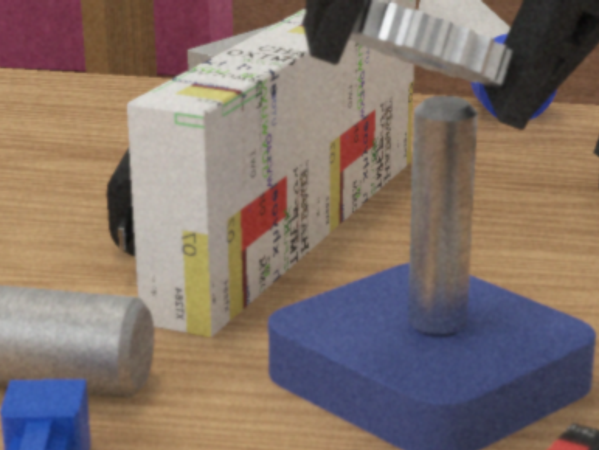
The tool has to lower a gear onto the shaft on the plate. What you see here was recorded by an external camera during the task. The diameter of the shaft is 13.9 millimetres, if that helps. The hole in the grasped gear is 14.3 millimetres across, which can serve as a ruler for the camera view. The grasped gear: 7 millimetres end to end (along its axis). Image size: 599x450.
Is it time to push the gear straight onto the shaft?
Not yet. Tilt the gear's upper end 15° left and 21° to the near side, pivoting on its lower end. Shift the gear 6 mm right and 2 mm to the far side. Then slide it straight on.
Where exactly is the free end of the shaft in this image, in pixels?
x=446, y=102
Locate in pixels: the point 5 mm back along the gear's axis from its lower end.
x=426, y=35
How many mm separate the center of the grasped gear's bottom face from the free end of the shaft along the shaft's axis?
10 mm
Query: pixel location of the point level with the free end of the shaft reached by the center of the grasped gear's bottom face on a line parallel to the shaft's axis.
x=417, y=104
